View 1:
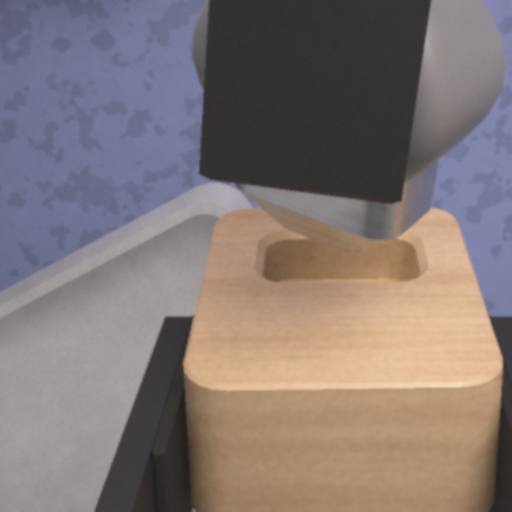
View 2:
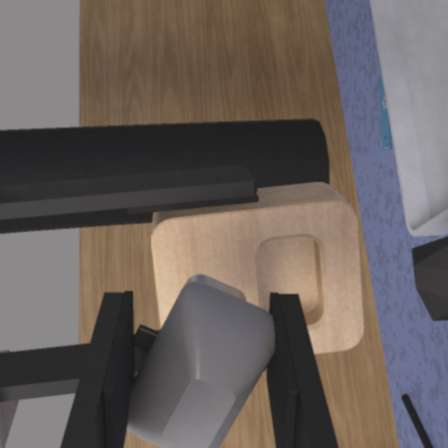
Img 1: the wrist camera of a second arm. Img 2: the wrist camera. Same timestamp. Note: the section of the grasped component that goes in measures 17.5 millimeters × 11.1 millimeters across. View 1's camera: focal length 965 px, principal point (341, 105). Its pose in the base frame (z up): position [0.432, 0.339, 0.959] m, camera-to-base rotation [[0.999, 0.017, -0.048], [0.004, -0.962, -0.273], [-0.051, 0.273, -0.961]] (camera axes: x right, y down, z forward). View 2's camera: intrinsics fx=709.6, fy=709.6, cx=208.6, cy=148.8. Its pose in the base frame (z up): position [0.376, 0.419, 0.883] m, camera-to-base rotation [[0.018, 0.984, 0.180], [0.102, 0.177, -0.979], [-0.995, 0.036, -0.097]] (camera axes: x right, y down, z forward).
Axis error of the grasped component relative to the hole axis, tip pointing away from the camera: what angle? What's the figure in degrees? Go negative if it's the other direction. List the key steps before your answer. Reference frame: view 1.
Tip at (328, 228)
10 mm back along its center line: (339, 133)
If it were straight, that would be at (328, 131)
The difference has a component of 2.2 px towards the camera
At about 3.7 px/mm, that's 2.2 / 3.7 = 0.6 mm
Its tail end leans asin(0.6 / 10) = 3° that way, so its tip points away from the camera
=> 3

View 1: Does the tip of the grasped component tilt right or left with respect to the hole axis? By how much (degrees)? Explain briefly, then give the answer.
Tip at (328, 228)
10 mm back along its center line: (339, 133)
If it were straight, that would be at (328, 131)
The difference has a component of 11.5 px right
At about 10.8 px/mm, that's 11.5 / 10.8 = 1.1 mm
Its tail end leans asin(1.1 / 10) = 6° that way, so its tip points left
=> 6° left

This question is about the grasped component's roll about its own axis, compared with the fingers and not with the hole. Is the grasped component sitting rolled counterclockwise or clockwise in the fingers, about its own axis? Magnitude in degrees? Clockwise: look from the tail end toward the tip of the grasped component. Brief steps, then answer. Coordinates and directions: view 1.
Across its tip, its midline runs from (290, 214) to (368, 243)
Square in the fingers, that would run from (284, 222) to (373, 234)
So it's rolled about 25° clockwise
=> 25° clockwise

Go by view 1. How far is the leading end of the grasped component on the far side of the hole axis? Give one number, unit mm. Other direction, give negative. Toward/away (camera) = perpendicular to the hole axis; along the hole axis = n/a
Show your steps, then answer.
View 1: tip at (328, 228), hole at (341, 254)
View 2: tip at (199, 312), hole at (292, 284)
Let g be the gap along the axis, d the offset away from view 1's camera, and s the offset to the right in view 1
s ≈ -1.3 mm
In view 1 it looks 2.4 mm out along the axis: 0.89 g + 0.46 d = 2.4
In view 2 it looks -16.7 mm across the axis (right is positive): 0.94 d - 0.35 s = -16.7
Solving: g = 12.1 mm, d = -18.2 mm
=> -18.2

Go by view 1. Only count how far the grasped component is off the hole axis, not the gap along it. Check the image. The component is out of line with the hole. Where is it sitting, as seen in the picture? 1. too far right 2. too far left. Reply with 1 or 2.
2

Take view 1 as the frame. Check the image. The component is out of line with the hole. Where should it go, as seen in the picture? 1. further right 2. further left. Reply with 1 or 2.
1

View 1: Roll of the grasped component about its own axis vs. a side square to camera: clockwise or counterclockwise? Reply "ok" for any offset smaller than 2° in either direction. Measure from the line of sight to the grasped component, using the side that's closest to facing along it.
Clockwise

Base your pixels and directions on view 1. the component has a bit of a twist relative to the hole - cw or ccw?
cw
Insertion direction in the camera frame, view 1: [0.00, 0.95, 0.32]
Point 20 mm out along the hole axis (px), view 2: (313, 328)
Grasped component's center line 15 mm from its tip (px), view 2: (199, 361)
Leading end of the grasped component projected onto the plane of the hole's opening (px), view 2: (197, 287)
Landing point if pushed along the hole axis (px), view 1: (329, 339)

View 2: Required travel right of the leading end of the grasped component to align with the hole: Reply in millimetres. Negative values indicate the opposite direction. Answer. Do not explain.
17.8

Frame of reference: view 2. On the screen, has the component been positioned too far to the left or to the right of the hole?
It has been positioned too far to the left.
